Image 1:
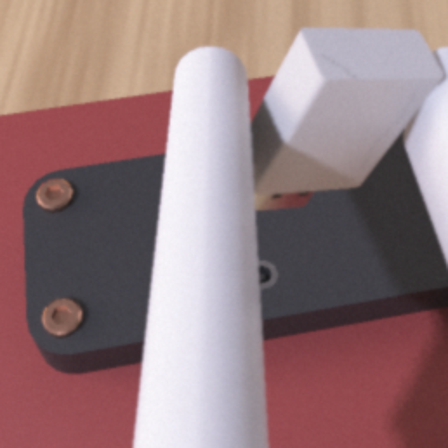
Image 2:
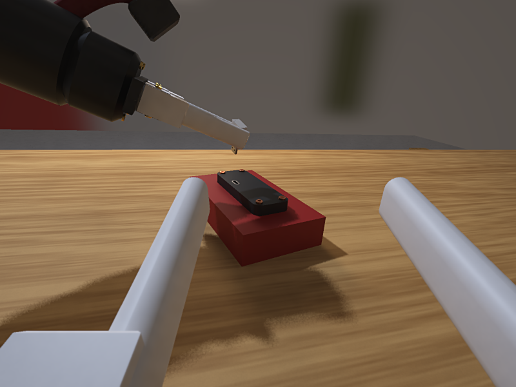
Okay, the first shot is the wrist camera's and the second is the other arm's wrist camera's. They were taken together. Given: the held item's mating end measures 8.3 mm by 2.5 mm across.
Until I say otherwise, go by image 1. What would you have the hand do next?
Swing the held item's top 17° left and 6° toward the camera, pivoting on its bottom. Twist it 5° clockwise, as seen from its top. Move the held item 0.0037 m left and 0.0028 m away from the camera. Then guide it straight in.
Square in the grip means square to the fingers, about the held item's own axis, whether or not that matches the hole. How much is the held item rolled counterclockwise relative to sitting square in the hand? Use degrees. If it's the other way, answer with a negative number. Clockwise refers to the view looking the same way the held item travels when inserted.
17
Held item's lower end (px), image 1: (277, 200)
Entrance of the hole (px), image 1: (244, 277)
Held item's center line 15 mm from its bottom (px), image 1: (324, 127)
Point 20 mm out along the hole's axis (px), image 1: (247, 215)
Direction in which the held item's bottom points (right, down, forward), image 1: [-0.30, 0.64, 0.71]
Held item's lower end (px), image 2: (233, 152)
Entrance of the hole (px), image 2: (235, 182)
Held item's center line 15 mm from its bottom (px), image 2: (237, 136)
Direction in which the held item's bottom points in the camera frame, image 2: [-0.22, 0.77, 0.60]
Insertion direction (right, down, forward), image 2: [-0.06, 0.92, 0.38]
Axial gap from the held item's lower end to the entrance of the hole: 0.0295 m
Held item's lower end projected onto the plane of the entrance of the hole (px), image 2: (233, 183)
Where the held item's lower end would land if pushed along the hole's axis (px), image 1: (266, 297)
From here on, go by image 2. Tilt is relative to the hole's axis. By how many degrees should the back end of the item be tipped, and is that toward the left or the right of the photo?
8°, toward the left.
